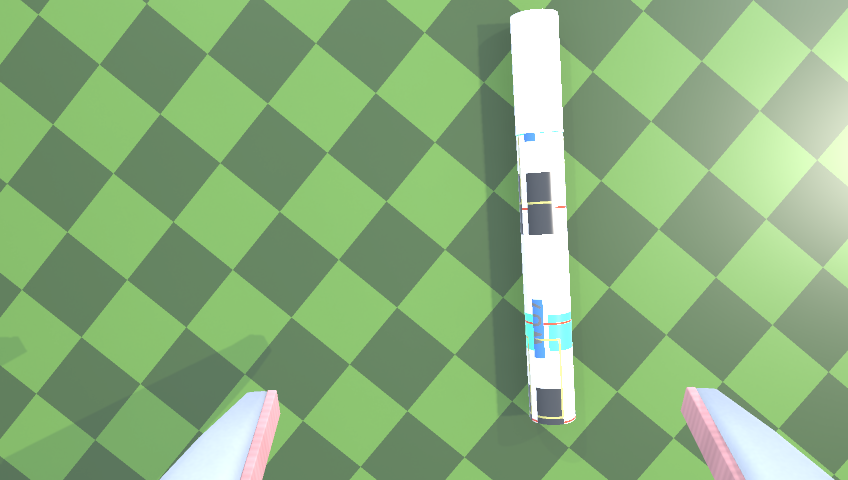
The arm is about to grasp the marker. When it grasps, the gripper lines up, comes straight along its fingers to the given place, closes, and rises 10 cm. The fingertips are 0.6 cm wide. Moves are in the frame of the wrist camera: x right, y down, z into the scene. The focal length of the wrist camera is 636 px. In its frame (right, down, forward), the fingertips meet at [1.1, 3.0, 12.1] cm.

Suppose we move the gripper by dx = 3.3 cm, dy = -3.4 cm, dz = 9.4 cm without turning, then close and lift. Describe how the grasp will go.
It slips out of the fingers as they lift.
